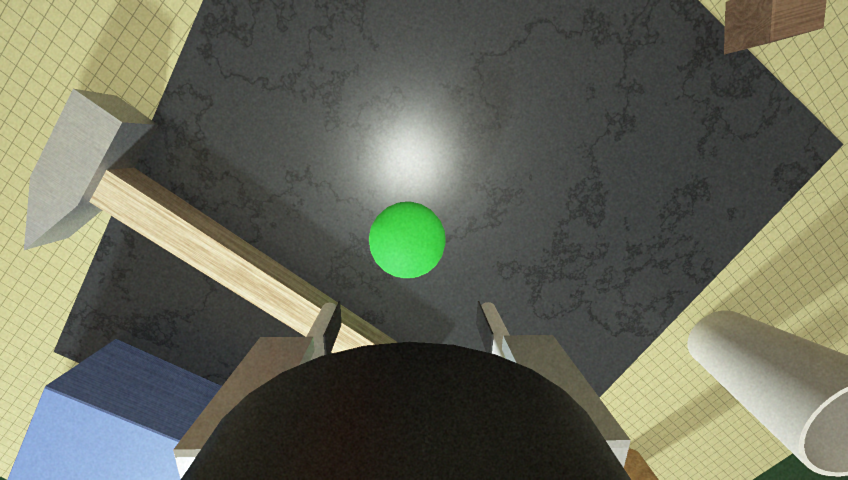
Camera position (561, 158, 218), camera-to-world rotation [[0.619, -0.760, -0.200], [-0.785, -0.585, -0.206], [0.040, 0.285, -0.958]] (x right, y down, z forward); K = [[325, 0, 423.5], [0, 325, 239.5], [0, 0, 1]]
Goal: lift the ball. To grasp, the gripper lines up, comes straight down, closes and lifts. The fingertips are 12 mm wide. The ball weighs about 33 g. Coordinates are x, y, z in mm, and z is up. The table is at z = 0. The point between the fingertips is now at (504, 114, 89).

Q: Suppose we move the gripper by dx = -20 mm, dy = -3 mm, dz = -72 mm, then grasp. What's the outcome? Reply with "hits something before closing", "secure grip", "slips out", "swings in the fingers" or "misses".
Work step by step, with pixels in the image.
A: Open fingertips: (349, 282) and (439, 282)
Their height above the table: 17 mm
Way in: clear.
Between the pads: nothing. They close 2 mm to the side of it.
Answer: misses
